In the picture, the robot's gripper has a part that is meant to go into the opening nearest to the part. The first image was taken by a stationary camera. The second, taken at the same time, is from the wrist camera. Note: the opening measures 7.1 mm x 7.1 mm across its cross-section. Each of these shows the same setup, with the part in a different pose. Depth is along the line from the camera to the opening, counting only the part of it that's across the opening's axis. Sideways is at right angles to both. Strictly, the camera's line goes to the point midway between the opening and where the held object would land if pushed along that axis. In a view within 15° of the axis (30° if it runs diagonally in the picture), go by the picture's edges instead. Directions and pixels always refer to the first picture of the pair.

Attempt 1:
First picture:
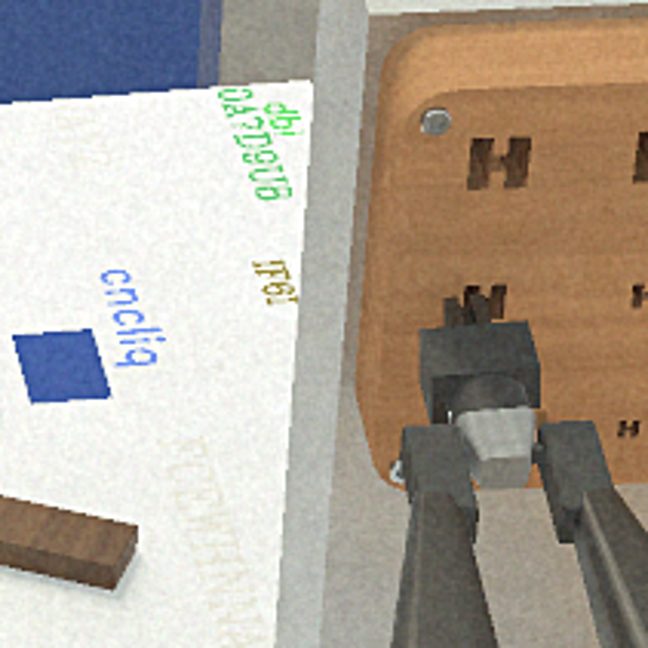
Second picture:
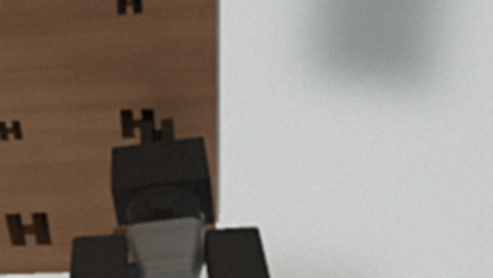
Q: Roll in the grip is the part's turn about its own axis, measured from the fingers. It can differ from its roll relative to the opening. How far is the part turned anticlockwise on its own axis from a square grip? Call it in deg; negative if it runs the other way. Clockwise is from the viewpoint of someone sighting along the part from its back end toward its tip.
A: 4
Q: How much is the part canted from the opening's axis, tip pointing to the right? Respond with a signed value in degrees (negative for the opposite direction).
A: 2
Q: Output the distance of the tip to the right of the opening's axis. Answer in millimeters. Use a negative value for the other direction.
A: -3.7
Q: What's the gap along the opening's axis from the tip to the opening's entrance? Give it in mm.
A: 3.4 mm

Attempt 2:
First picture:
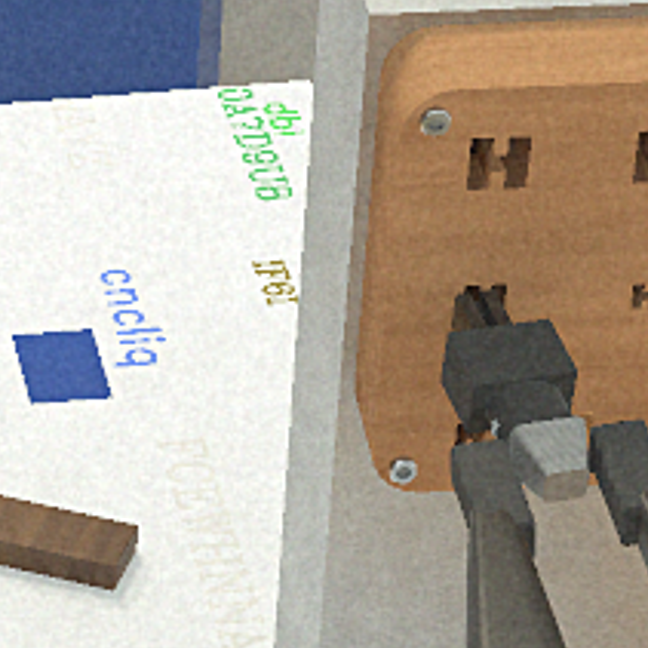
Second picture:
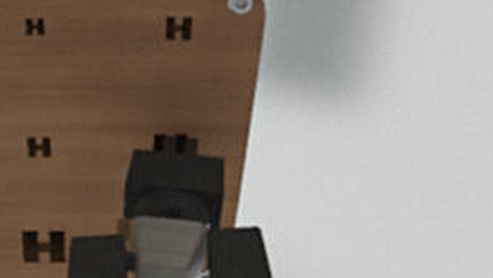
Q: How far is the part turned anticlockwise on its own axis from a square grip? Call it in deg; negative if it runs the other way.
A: -6
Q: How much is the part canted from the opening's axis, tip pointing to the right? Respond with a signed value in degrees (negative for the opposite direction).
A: -7
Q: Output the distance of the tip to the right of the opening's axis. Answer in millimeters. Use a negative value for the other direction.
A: -2.1
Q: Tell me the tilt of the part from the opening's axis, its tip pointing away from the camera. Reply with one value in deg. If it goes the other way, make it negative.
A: -9
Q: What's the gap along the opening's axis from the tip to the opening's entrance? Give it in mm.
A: 1.0 mm

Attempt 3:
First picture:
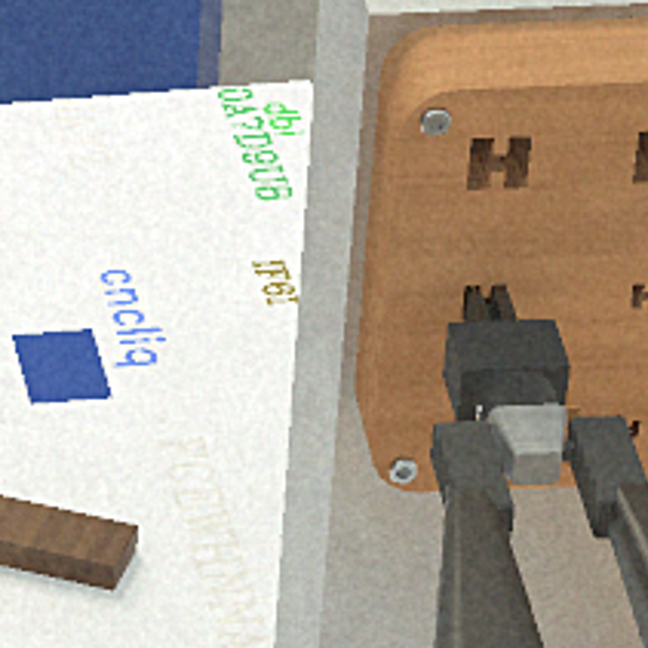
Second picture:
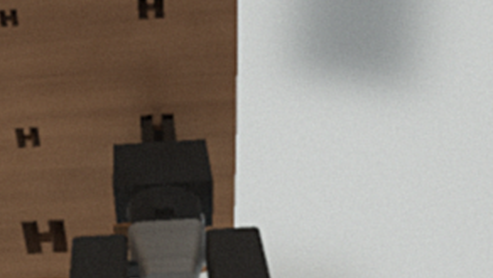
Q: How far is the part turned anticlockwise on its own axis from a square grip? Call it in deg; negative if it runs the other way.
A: 0
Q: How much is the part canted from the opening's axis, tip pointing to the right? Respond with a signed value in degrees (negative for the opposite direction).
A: 0
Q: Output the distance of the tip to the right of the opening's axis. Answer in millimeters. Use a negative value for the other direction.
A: 0.0
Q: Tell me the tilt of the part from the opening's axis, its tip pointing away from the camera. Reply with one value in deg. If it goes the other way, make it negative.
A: 0
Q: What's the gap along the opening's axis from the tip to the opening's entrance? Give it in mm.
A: 1.8 mm

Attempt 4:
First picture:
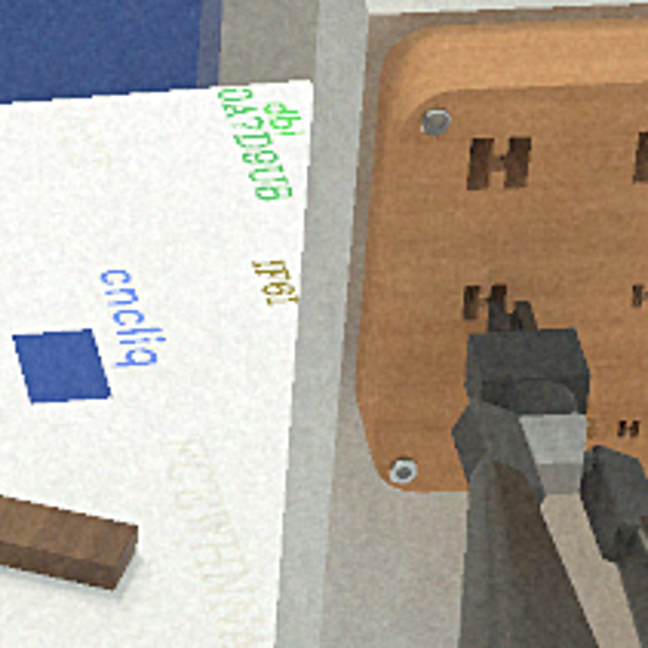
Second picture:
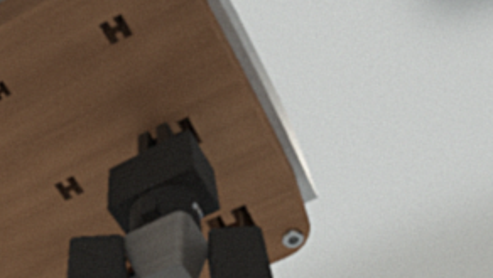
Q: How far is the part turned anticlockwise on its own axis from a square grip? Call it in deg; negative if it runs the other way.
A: 27
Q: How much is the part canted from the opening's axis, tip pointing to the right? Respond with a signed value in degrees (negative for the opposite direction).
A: 0
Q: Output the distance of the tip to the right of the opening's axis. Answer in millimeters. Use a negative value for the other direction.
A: 2.9
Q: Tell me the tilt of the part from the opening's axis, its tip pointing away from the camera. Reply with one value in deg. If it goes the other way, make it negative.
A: 0
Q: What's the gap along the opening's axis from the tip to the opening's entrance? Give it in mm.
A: 1.7 mm
